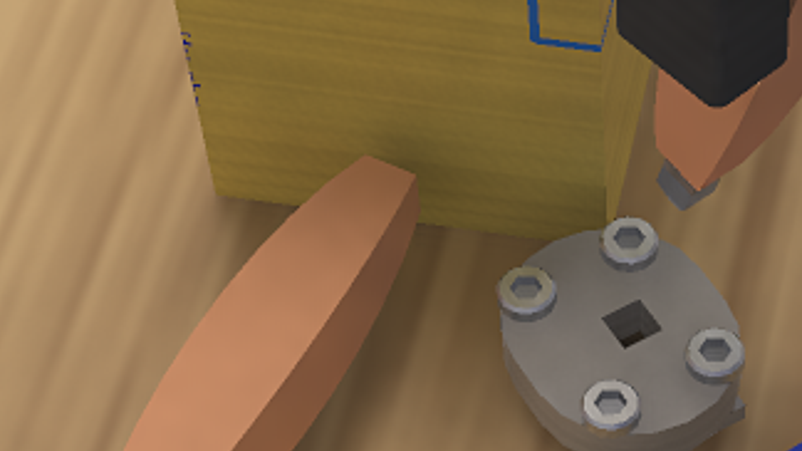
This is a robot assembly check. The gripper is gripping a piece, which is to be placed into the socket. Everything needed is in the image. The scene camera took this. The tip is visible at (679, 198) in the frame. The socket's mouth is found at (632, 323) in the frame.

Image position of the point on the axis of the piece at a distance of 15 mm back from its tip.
(714, 119)
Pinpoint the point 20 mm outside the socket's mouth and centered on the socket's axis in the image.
(629, 213)
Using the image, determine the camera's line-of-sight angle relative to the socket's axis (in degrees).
37°
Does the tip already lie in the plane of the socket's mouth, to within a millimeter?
no
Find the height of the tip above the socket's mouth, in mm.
19.1 mm
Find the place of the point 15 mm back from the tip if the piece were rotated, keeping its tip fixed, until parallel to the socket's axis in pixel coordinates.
(679, 108)
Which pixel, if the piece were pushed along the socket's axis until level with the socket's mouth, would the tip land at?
(680, 304)
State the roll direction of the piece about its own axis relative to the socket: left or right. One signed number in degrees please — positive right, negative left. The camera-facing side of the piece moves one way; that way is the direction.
+12
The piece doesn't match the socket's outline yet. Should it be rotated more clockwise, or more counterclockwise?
It should be rotated more clockwise.
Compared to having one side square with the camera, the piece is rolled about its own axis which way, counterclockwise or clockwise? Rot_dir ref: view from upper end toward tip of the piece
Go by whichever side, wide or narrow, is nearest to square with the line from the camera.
clockwise
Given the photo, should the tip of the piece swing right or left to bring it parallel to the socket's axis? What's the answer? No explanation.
right
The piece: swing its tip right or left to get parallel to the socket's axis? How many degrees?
right, 14°
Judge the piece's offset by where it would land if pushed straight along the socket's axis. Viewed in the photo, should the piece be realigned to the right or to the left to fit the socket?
Left
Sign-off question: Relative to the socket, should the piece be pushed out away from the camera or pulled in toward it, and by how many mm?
In toward the camera, 2.6 mm
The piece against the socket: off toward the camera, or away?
away
